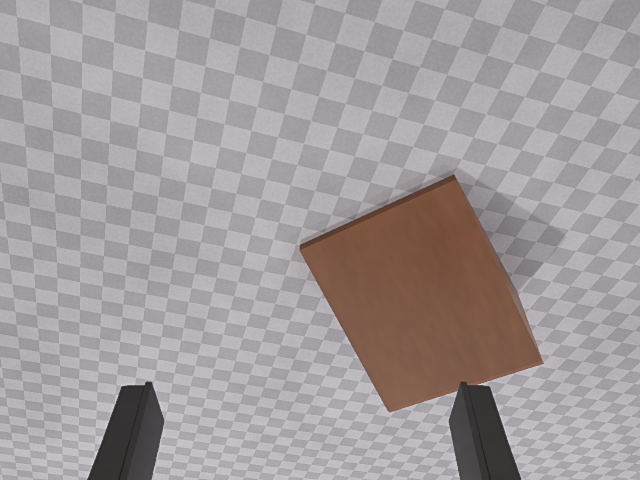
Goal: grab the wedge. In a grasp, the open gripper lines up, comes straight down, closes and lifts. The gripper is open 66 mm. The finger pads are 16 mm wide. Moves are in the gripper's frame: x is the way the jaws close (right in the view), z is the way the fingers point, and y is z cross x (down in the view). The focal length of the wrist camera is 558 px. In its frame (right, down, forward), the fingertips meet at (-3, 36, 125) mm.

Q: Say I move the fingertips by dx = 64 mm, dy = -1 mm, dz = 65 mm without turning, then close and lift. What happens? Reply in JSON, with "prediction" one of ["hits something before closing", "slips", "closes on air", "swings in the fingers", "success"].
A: {"prediction": "closes on air"}
